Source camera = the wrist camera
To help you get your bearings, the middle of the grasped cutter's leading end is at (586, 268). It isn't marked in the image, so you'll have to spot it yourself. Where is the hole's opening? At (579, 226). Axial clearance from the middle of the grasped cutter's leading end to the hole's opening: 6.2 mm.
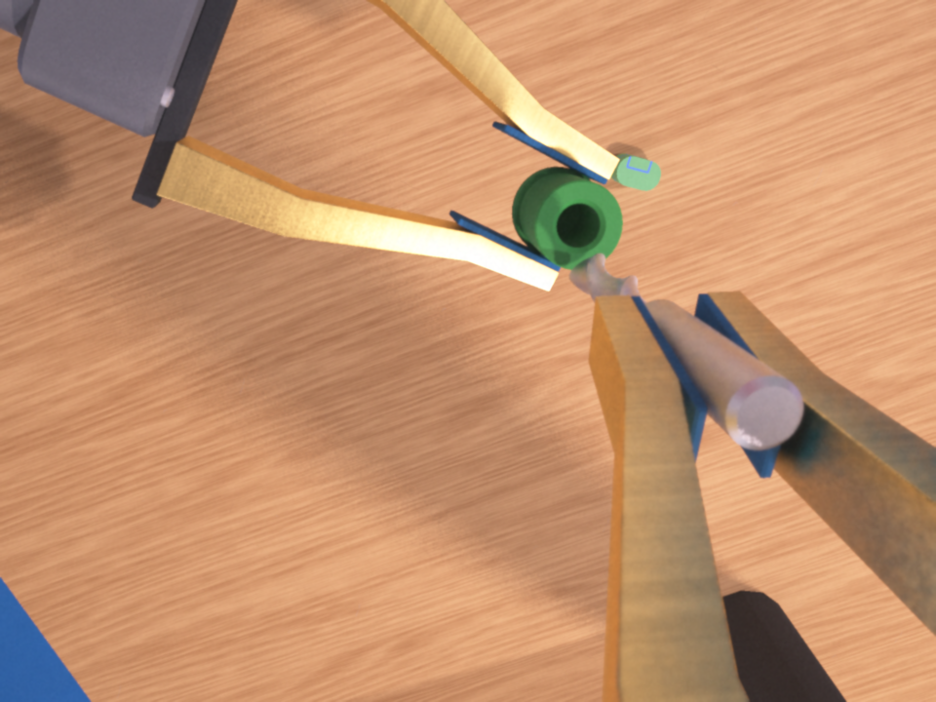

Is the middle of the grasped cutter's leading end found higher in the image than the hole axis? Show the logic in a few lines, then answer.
Leading end at (586, 268), hole at (579, 226)
Gap along the axis ≈ 6.2 mm
Pushed straight in, it lands at (581, 263)
Its miss has a component of 37.6 px toward the bottom of the picture
Scale that way ≈ 3.75 px/mm
Offset = 37.6 / 3.75 = 10.0 mm
Answer: no
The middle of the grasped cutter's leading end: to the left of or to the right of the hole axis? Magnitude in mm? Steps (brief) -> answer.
Leading end at (586, 268), hole at (579, 226)
Gap along the axis ≈ 6.2 mm
Pushed straight in, it lands at (581, 263)
Its miss has a component of 3.7 px to the right
Scale that way ≈ 3.7 px/mm
Offset = 3.7 / 3.7 = 1.0 mm
Answer: right, 1.0 mm
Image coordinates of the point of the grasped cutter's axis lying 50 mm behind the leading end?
(649, 319)
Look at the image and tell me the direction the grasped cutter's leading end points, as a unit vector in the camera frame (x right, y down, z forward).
[-0.09, -0.30, 0.95]
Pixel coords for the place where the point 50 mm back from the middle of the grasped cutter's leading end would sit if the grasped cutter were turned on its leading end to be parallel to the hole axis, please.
(649, 319)
